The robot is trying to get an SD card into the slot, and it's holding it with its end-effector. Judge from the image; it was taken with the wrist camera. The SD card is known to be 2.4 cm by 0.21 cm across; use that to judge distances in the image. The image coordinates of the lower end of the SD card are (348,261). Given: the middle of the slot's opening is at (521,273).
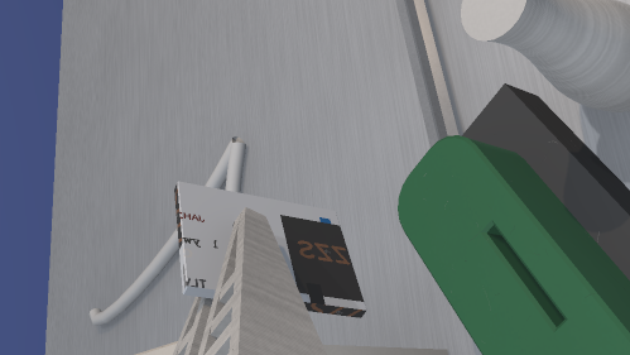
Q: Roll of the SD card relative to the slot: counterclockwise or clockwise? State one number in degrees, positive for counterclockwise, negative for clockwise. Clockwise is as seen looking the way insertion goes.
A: -2
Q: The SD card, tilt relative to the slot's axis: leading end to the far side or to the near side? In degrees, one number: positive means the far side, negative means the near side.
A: -14
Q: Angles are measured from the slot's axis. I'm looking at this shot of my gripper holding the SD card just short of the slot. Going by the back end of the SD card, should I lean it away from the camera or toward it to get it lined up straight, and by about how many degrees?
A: Toward the camera, 14°
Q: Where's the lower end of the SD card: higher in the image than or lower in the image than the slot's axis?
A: lower
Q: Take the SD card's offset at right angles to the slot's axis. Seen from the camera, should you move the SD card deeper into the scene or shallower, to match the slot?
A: Shallower
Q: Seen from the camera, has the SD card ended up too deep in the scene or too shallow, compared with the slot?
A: Too deep
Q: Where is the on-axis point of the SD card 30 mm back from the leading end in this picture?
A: (191,235)
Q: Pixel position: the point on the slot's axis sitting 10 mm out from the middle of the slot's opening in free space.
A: (489,268)
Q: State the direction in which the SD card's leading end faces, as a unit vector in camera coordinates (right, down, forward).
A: [0.91, 0.20, 0.37]
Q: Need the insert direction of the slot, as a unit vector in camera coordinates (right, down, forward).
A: [0.79, 0.19, 0.58]
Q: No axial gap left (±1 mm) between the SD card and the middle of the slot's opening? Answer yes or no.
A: no
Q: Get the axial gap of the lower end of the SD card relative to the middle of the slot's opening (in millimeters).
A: 34.7 mm
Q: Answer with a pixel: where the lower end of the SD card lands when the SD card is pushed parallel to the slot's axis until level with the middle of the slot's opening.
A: (470,277)
